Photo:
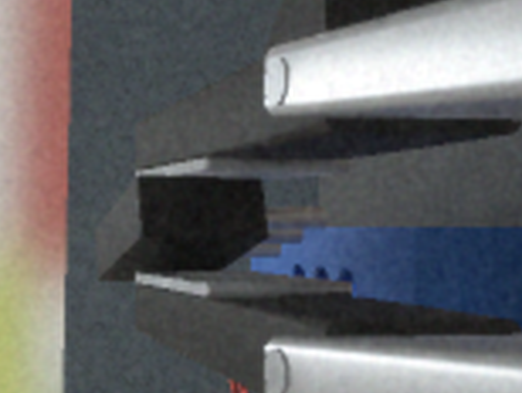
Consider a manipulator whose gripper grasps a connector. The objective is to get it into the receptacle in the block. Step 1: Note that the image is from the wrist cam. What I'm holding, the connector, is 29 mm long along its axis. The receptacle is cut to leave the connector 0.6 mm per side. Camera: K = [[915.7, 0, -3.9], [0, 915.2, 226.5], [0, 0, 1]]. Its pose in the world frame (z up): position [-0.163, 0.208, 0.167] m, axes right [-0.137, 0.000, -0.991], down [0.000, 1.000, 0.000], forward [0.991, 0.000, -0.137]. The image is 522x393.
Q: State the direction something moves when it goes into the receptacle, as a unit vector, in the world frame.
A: [0.00, 0.00, -1.00]
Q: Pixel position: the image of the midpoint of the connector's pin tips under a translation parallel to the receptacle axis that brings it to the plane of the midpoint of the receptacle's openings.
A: (338, 234)
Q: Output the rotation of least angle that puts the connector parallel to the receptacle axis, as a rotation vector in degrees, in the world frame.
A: [-1, 0, 0]
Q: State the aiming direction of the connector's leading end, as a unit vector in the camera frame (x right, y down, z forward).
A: [0.99, 0.01, 0.14]
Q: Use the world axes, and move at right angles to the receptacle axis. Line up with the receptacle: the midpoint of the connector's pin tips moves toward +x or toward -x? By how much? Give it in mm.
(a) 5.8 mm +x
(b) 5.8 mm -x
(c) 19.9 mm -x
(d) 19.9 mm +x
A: a
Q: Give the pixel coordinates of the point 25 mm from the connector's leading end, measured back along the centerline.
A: (142, 232)
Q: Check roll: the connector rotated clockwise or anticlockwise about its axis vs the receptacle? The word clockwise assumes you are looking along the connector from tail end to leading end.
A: anticlockwise
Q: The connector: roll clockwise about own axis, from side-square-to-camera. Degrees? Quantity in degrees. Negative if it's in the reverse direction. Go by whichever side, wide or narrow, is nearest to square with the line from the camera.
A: -17.5
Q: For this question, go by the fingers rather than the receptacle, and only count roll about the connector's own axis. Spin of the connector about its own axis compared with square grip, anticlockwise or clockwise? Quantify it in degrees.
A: anticlockwise, 17.6°
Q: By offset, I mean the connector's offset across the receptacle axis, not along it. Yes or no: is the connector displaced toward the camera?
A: Yes
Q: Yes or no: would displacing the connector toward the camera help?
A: No
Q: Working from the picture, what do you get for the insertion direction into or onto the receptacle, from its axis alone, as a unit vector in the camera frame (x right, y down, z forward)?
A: [0.99, 0.00, 0.14]
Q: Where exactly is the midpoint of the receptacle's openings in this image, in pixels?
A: (320, 281)
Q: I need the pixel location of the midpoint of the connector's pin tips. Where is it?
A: (298, 234)
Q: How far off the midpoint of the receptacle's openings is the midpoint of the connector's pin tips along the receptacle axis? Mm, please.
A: 6.6 mm
